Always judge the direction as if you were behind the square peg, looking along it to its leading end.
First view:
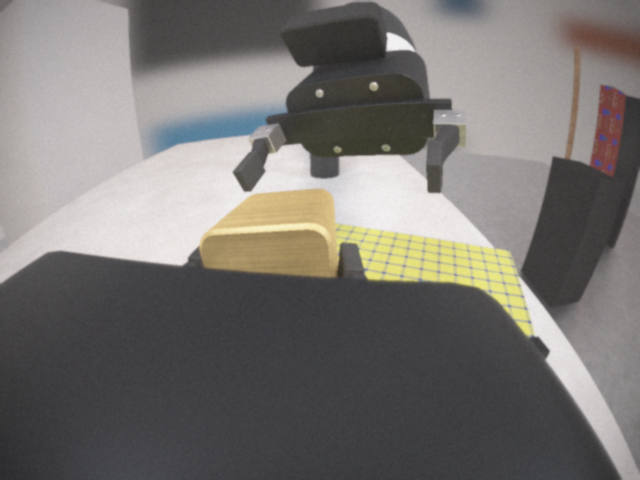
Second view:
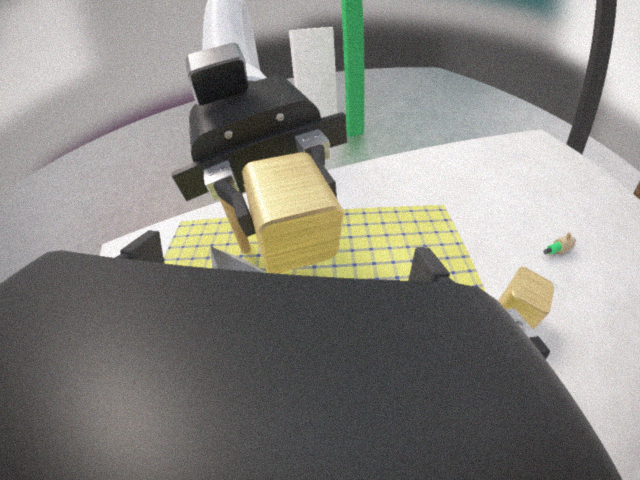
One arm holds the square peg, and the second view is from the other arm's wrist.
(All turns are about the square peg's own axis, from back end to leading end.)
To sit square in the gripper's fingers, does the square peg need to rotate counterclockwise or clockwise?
clockwise
